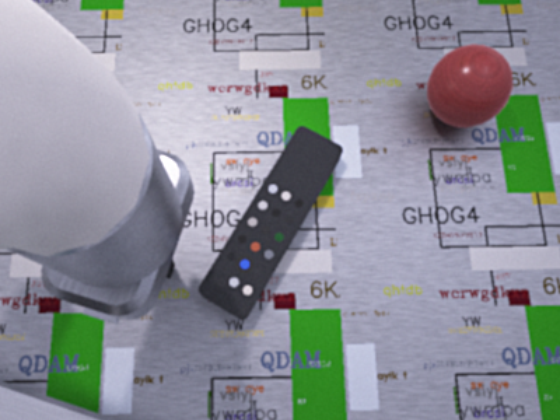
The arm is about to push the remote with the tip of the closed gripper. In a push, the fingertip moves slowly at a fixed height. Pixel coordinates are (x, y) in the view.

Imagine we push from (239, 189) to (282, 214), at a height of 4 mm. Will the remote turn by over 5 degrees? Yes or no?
Yes
